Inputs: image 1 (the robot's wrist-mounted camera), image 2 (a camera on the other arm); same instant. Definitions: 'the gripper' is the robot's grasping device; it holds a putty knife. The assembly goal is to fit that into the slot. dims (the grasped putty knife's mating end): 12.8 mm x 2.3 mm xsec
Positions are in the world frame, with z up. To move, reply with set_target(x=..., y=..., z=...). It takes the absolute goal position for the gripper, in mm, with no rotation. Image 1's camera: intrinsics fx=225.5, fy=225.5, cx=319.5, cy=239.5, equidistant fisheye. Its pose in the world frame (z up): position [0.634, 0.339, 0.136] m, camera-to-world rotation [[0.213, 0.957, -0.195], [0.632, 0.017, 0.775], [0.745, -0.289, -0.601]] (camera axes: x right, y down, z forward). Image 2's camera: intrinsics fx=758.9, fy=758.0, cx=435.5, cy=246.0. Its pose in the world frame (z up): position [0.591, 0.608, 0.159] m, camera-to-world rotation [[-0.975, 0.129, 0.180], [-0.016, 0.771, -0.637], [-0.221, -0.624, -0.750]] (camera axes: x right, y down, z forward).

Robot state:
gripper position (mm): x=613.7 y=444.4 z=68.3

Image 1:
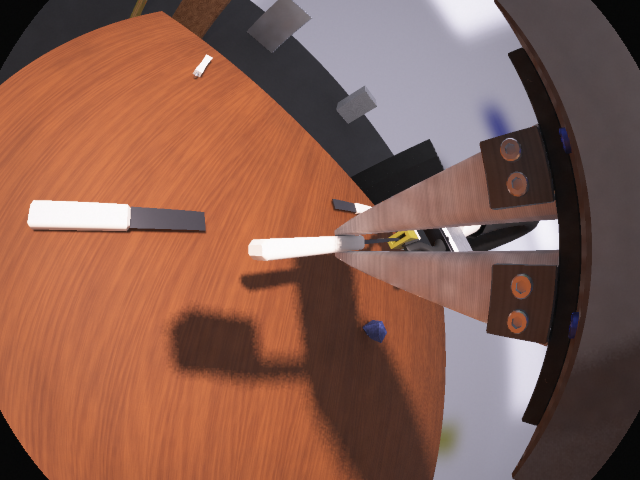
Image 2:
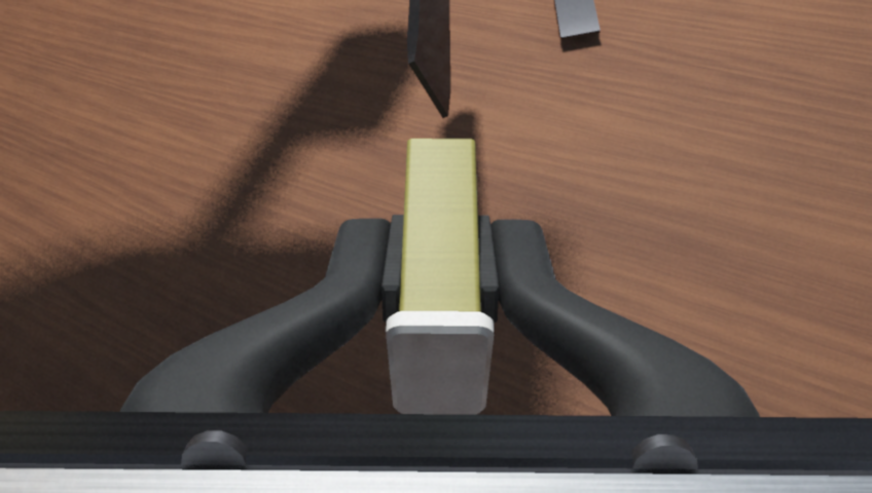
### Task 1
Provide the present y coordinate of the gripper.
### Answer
444.4
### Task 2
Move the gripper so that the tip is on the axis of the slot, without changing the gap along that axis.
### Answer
set_target(x=611.7, y=444.4, z=67.0)
